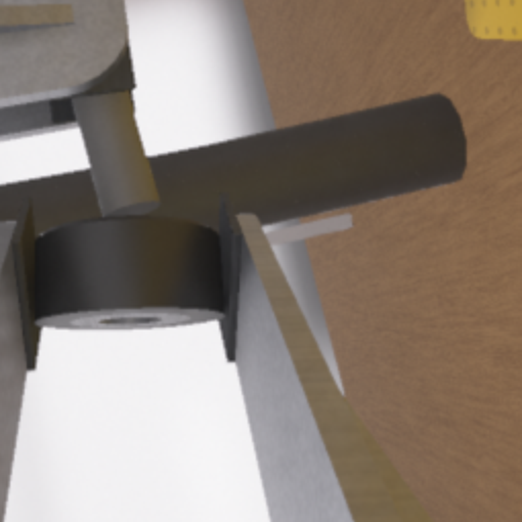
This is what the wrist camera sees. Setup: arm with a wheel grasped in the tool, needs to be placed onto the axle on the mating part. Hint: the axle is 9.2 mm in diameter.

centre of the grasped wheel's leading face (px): (127, 237)
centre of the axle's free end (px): (132, 211)
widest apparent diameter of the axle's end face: 59 px
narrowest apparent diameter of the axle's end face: 13 px
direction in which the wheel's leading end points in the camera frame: [-0.05, -0.98, 0.22]
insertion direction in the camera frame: [-0.27, -0.95, 0.16]
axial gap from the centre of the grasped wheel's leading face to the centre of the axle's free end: 3.3 mm
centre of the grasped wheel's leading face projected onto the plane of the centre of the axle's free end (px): (122, 217)

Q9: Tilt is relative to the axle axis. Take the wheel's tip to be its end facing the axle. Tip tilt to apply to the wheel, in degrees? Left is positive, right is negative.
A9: +13°

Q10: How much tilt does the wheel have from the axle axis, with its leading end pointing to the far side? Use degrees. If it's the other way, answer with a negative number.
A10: +3

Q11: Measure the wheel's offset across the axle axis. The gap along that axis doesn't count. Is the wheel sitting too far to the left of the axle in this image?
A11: Yes

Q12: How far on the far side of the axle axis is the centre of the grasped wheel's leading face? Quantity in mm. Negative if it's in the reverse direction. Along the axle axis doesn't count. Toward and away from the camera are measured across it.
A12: +2.8
